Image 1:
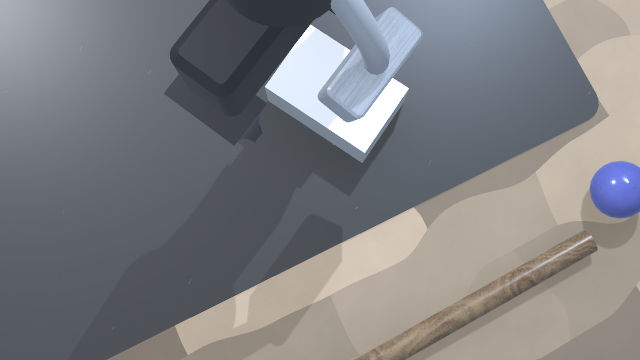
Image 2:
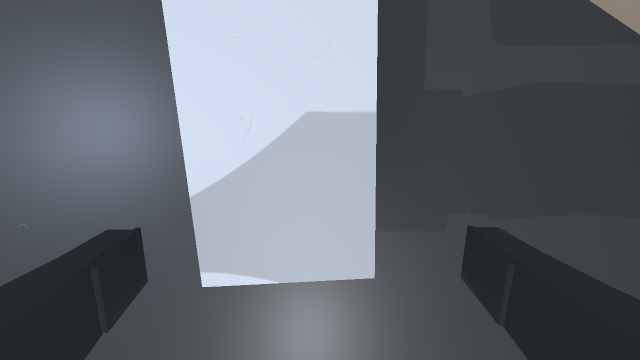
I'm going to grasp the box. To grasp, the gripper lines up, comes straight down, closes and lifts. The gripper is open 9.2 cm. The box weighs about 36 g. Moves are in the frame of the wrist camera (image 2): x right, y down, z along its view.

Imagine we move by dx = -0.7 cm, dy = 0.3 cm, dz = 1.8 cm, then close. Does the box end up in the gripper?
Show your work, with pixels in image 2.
Open fingertips: (151, 253) and (423, 251)
Their height above the table: 2.1 cm
Way in: clear.
The fingers overlap it by 1.5 cm from their tips.
Width at the pads: 5.1 cm
Once gripped, the pads press on it head-on.
Weight: about 36 g
Center of mass: (284, 143), 3.6 cm horizontally from the middle of where it's gripped
The pads can hold that.
Answer: Yes
